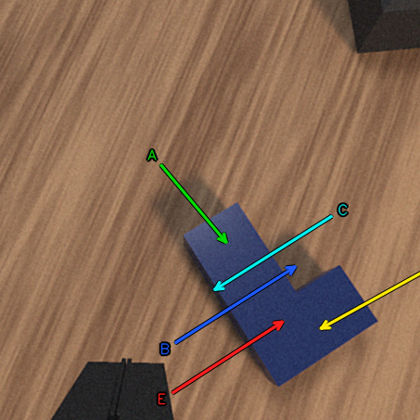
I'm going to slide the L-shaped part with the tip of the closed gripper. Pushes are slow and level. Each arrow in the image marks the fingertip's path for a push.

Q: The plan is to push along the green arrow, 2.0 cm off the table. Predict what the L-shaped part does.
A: It slides along with almost no turn.
